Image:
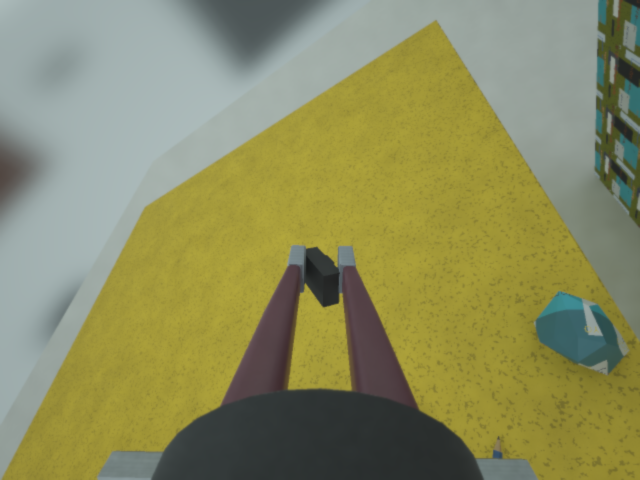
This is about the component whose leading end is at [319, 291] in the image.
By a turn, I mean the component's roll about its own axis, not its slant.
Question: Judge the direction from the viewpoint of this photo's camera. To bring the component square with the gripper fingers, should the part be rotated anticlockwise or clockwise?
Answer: Clockwise
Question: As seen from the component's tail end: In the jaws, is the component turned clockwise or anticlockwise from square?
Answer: Anticlockwise
